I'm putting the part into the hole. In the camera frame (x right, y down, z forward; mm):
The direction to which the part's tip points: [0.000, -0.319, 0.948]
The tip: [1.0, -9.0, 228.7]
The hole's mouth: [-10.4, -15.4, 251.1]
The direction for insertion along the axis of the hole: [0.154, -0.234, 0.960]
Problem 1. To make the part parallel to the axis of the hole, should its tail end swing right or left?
Left
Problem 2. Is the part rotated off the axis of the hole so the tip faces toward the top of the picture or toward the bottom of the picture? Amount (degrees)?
Up, 4.9°
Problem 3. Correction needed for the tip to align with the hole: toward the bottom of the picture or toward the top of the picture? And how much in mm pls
Up, 0.9 mm
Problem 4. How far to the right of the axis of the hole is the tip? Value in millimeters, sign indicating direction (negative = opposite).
14.8
